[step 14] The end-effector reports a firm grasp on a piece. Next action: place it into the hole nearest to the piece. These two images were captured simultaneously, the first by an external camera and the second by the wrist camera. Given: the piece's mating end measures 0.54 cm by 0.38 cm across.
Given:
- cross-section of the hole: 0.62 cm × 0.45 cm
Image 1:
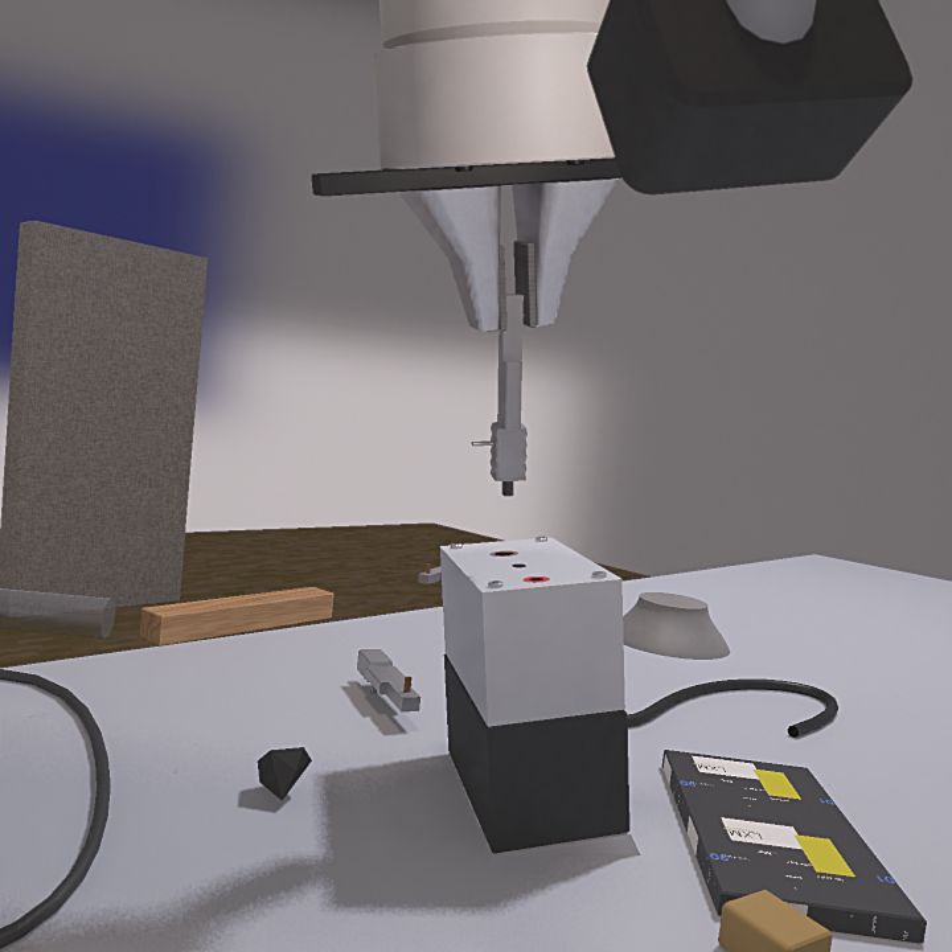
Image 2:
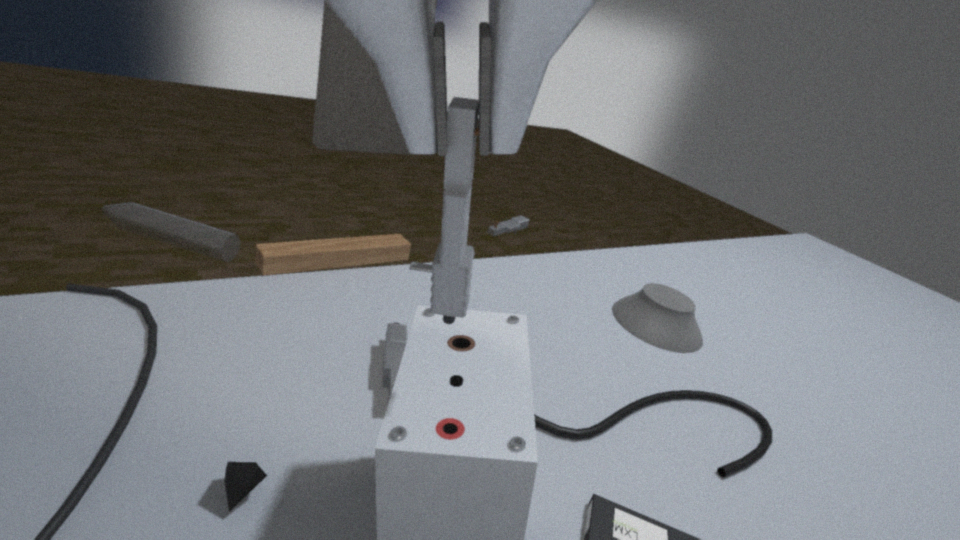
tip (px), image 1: (507, 494)
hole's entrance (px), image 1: (519, 565)
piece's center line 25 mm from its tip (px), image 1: (508, 421)
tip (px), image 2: (449, 318)
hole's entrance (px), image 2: (456, 380)
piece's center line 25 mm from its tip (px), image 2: (453, 250)
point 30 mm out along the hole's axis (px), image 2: (461, 302)
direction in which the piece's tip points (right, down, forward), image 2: [-0.09, 0.81, 0.57]
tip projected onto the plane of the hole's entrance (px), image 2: (445, 383)
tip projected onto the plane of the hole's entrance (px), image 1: (510, 567)
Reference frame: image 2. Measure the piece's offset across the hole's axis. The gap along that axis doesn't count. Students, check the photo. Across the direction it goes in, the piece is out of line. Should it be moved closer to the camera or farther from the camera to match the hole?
Farther
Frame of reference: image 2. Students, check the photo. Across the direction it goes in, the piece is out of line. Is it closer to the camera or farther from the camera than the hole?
Closer
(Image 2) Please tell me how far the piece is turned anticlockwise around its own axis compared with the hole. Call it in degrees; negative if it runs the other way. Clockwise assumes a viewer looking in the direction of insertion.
-4
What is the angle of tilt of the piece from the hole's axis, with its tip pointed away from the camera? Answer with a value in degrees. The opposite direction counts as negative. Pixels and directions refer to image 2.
9
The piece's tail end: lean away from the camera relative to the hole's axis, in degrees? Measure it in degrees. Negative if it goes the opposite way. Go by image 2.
-9
